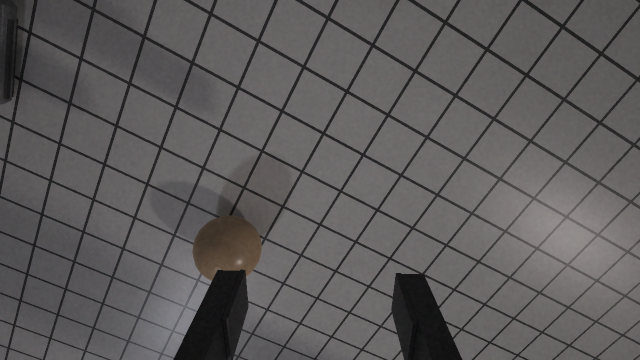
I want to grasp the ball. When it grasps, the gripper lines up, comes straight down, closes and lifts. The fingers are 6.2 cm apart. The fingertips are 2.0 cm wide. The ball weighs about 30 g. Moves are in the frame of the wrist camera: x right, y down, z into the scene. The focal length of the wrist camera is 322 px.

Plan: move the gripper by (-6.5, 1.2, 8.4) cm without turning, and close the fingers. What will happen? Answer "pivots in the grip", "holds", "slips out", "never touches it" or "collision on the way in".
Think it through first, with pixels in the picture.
Open fingertips: (180, 264) and (270, 266)
Their height above the table: 2.7 cm
Way in: clear.
The fingers overlap it by 1.8 cm from their tips.
Width at the pads: 4.3 cm
Once gripped, the pads press on it about 10° from head-on.
Weight: about 30 g
Center of mass: (228, 248), 1.0 cm horizontally from the middle of where it's gripped
The pads can hold that.
Answer: holds

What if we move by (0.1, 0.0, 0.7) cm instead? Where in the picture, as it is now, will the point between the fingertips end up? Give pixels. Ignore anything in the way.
(322, 284)

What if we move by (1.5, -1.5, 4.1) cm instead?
(346, 237)

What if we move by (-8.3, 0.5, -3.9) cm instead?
(47, 349)

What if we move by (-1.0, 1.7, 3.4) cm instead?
(301, 301)
